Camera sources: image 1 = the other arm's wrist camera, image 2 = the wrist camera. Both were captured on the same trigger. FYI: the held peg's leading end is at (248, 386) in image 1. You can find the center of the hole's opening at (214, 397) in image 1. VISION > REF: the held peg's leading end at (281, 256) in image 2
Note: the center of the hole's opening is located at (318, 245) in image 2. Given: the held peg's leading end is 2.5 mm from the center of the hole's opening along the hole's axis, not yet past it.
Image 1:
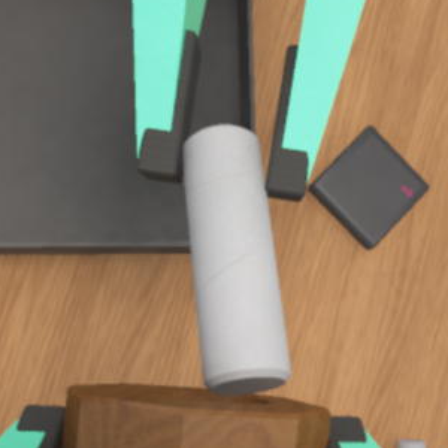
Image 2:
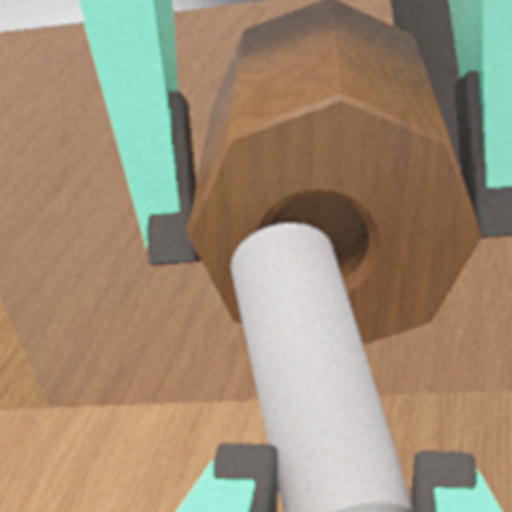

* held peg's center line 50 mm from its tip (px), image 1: (221, 155)
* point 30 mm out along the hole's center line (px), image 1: (228, 238)
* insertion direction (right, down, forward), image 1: [-0.09, 1.00, -0.04]
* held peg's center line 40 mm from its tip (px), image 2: (335, 461)
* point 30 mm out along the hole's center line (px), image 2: (322, 350)
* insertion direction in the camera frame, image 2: [-0.08, -0.54, 0.84]
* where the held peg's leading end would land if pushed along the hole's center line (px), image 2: (281, 248)
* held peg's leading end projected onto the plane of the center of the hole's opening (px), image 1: (247, 399)

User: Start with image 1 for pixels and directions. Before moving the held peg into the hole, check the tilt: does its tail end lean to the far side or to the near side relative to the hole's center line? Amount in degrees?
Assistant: far side, 16 degrees

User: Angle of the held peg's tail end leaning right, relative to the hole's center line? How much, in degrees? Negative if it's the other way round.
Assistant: -11

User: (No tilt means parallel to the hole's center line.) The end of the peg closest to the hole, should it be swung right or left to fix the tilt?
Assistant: It should be swung left.

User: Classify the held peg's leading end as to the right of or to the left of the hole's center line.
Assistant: right

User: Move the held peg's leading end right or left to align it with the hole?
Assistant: left

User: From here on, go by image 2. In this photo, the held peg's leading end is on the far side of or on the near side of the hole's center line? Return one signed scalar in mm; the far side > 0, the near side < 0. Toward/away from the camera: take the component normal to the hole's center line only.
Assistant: 0.5
